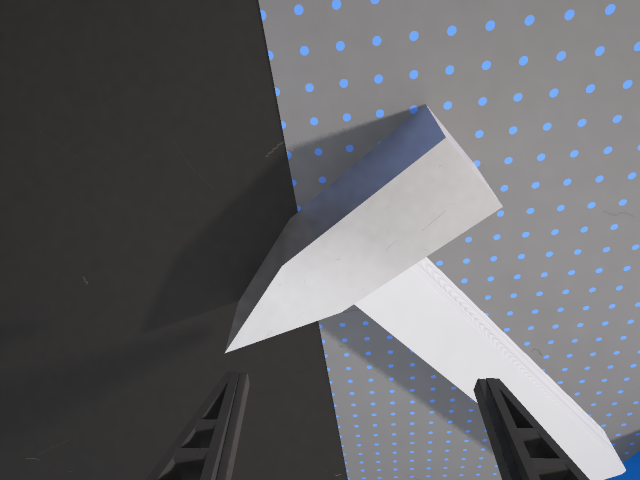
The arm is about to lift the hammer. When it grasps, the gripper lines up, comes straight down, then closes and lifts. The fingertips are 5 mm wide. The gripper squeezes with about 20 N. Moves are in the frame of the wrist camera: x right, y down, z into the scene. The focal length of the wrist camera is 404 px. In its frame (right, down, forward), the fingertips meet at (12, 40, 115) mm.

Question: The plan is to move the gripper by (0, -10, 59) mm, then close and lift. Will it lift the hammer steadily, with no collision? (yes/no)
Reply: no
